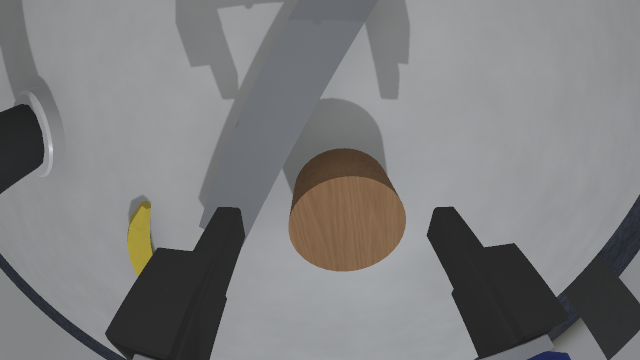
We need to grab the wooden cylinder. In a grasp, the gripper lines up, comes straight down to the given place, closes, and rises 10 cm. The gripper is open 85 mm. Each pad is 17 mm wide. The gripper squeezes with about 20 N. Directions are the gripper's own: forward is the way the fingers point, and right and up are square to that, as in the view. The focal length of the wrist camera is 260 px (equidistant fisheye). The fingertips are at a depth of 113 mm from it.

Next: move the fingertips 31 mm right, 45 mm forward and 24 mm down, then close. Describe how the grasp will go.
A finger hits the wooden cylinder on the way in.

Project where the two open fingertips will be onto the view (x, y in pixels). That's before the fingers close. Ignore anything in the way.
(313, 212) and (438, 210)

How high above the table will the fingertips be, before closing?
22 mm

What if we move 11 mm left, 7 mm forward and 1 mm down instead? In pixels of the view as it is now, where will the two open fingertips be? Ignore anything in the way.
(225, 214) and (402, 215)

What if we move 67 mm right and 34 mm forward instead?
(377, 187) and (497, 187)
